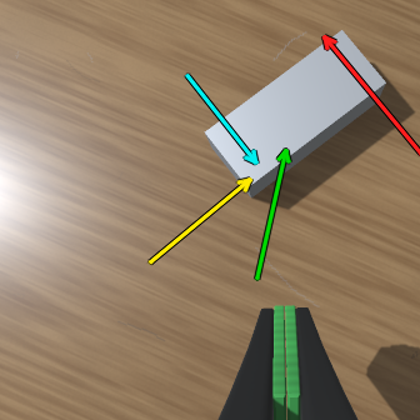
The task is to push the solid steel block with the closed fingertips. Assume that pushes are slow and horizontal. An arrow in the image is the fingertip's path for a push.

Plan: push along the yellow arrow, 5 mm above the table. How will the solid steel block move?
It slides along with almost no turn.
